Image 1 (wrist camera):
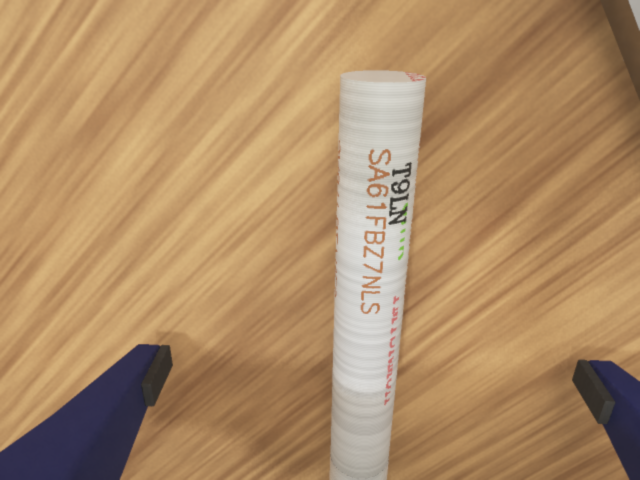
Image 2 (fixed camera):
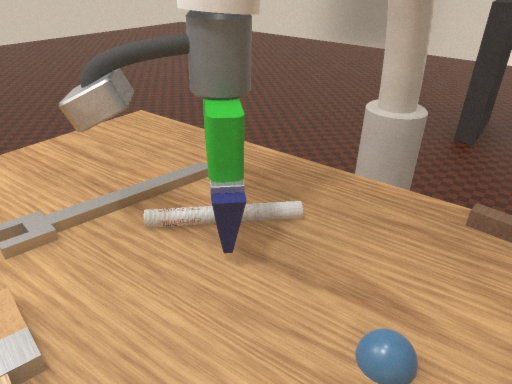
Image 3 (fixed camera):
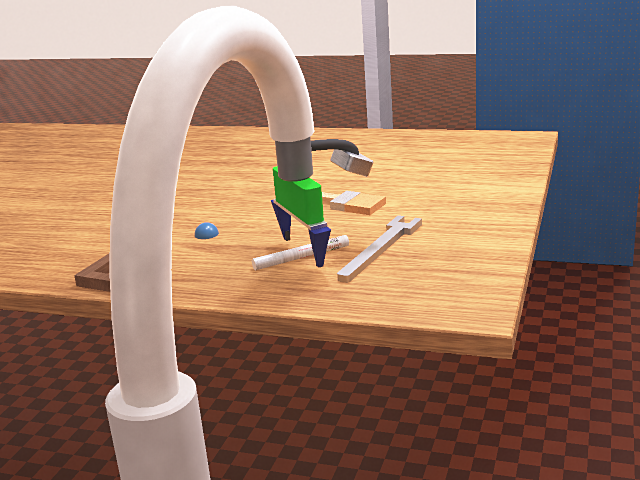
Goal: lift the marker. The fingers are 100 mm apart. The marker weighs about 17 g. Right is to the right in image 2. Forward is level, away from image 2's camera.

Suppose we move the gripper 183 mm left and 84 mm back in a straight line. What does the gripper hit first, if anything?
The wrench
